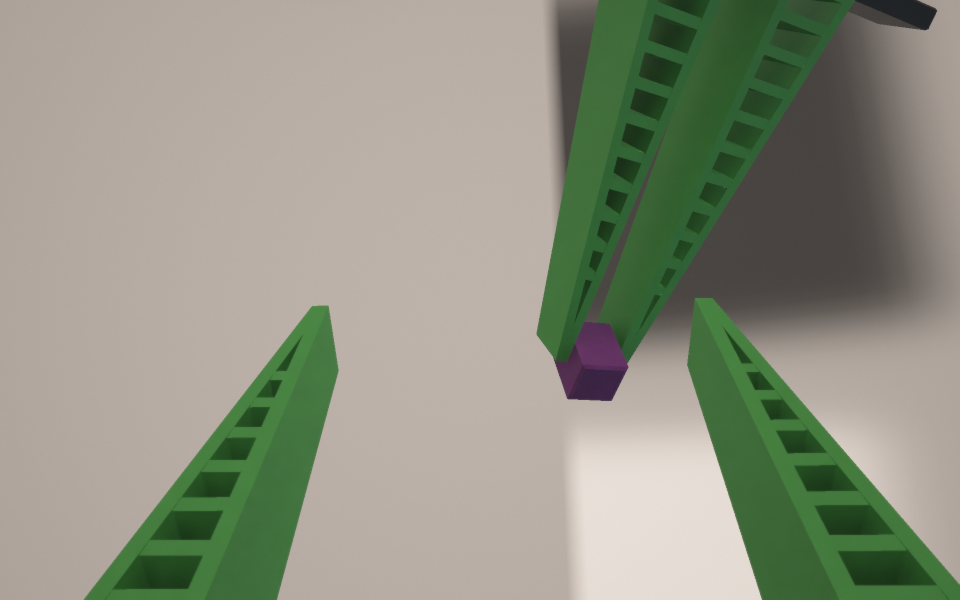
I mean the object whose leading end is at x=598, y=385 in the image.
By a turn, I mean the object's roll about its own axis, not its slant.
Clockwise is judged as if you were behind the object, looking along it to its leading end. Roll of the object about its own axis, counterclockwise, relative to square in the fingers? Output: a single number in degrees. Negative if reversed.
-8
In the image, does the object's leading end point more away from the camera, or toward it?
Toward
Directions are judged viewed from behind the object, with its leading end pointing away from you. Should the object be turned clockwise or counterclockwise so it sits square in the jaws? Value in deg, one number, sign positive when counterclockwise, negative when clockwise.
8
